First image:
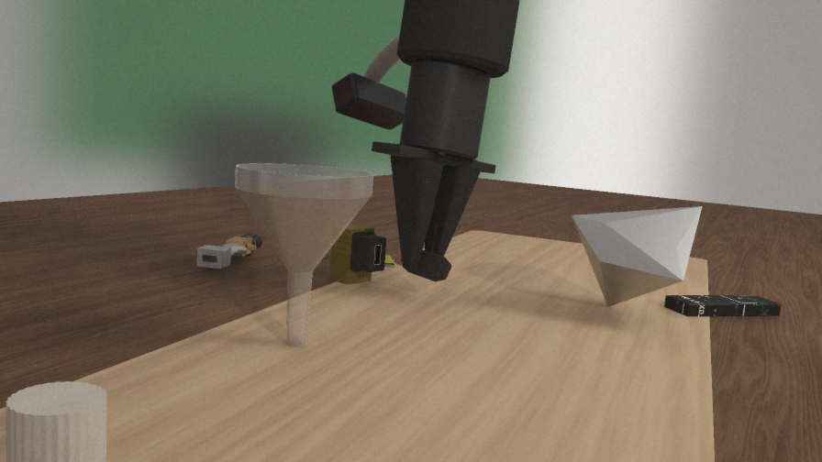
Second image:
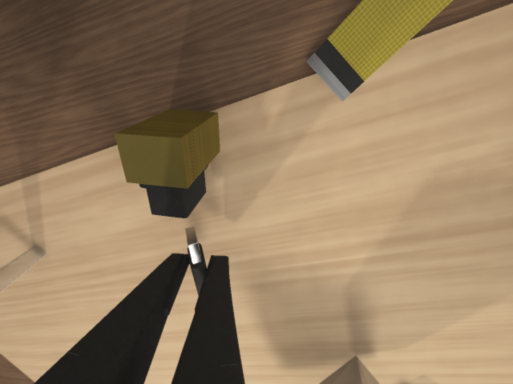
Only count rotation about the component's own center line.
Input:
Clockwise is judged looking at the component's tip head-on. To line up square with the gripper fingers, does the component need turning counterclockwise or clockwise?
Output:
Clockwise
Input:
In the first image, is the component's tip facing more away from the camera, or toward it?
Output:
Away
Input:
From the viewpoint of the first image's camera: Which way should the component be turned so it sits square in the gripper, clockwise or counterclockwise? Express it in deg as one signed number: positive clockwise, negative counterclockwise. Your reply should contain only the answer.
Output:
-22.4
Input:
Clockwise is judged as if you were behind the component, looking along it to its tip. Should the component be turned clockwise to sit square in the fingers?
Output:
No
